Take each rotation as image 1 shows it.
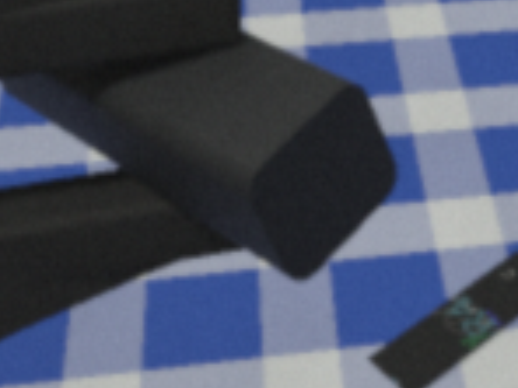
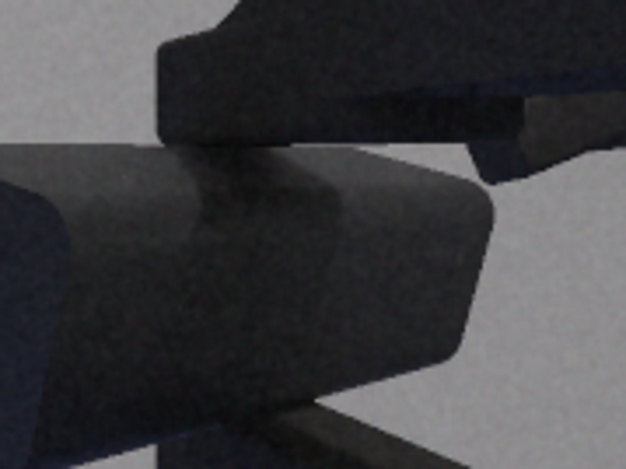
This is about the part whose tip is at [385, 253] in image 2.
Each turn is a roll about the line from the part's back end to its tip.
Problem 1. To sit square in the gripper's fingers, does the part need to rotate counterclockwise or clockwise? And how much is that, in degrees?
15° clockwise
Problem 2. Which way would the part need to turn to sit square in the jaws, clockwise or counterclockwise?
clockwise
